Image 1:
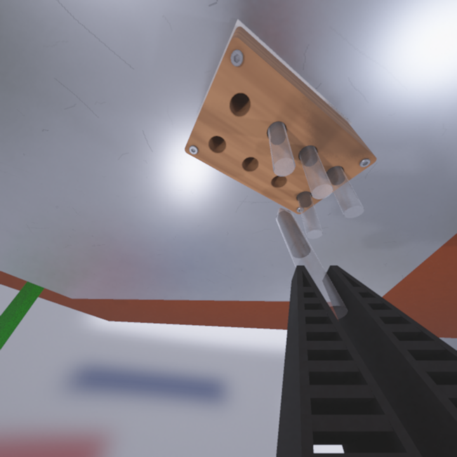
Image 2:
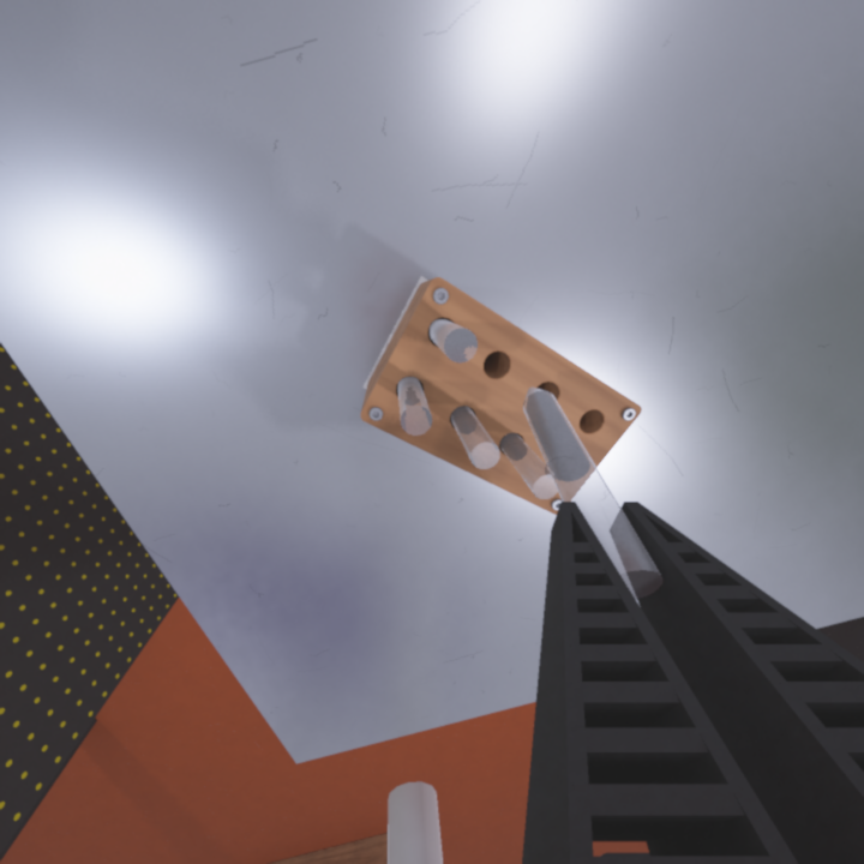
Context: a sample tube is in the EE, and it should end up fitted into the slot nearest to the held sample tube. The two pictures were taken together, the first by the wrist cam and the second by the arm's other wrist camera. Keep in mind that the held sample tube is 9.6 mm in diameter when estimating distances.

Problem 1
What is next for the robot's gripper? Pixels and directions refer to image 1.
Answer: Swing the sample tube's tail end 10° left and 13° away from the camera, pivoting on its tip. Shift the sample tube 2 mm right and 3 mm away from the camera. Then slide it straight in.
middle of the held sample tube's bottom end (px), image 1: x=280, y=209
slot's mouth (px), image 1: x=278, y=182
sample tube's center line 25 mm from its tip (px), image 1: x=293, y=235
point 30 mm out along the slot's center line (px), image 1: x=283, y=212
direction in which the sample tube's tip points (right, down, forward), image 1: [0.00, -0.59, 0.81]
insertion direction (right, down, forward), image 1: [0.09, -0.78, 0.62]
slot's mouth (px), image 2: x=497, y=365
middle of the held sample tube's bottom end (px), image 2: x=531, y=390
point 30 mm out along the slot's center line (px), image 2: x=524, y=383
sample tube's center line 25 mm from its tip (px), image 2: x=556, y=438
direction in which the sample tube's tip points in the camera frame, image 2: [0.00, -0.59, 0.81]
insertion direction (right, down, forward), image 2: [-0.09, -0.36, 0.93]
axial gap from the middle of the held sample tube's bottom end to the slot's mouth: 30 mm
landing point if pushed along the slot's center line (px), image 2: x=502, y=370
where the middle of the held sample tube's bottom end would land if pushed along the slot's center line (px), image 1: x=276, y=179

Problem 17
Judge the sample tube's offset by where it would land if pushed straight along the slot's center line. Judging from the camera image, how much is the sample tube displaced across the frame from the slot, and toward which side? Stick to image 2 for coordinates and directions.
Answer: 3 mm toward the right

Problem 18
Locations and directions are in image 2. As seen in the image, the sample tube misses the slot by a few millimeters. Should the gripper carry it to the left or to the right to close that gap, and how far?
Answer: To the left, 3 mm
